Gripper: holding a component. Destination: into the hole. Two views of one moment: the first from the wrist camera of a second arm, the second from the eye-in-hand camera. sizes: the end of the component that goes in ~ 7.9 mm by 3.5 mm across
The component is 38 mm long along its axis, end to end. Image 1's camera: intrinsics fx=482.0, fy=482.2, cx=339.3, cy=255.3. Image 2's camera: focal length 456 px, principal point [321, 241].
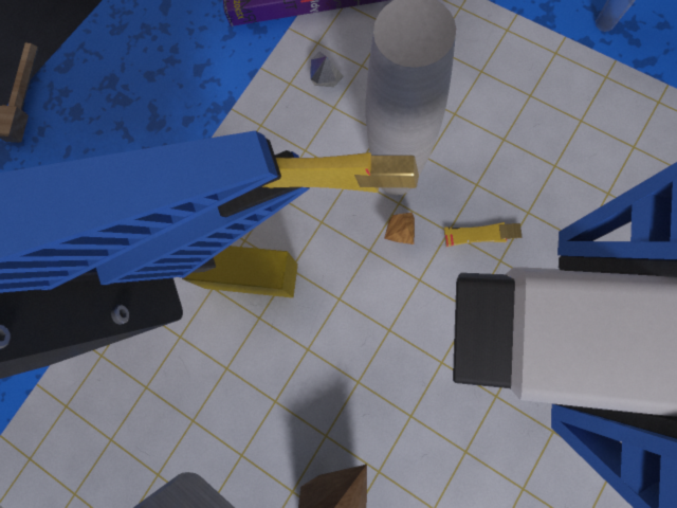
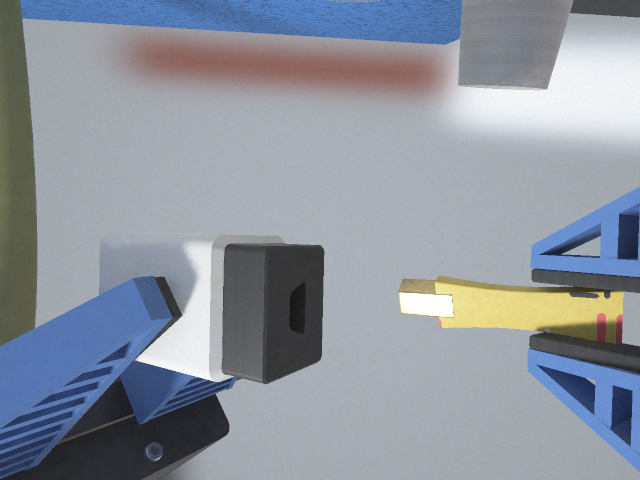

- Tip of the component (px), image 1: [416, 173]
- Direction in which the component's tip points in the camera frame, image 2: [-0.86, -0.01, 0.51]
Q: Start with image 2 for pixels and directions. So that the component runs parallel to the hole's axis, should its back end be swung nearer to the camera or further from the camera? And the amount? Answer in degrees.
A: Nearer, 0.9 degrees
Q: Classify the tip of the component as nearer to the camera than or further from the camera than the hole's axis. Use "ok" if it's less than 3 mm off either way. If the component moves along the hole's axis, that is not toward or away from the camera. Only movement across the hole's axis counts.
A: Further
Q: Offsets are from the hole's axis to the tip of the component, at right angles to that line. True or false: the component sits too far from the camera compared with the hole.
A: True
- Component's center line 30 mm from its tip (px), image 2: [567, 311]
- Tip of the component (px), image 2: [402, 298]
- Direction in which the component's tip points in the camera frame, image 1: [0.96, 0.06, -0.28]
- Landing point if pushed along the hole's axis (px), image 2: [367, 295]
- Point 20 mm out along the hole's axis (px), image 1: [347, 314]
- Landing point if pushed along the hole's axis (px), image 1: [461, 173]
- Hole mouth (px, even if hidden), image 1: [456, 321]
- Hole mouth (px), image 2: [297, 309]
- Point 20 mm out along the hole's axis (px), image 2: [412, 324]
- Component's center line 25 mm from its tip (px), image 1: [287, 172]
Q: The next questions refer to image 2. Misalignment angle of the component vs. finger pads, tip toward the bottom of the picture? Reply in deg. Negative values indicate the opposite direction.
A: 1.4
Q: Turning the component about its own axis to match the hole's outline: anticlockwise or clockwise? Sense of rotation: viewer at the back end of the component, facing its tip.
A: Clockwise
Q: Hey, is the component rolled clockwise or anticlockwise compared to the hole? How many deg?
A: Anticlockwise, 18.5 degrees
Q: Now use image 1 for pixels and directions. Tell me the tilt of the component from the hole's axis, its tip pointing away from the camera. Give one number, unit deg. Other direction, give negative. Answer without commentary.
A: -1.4
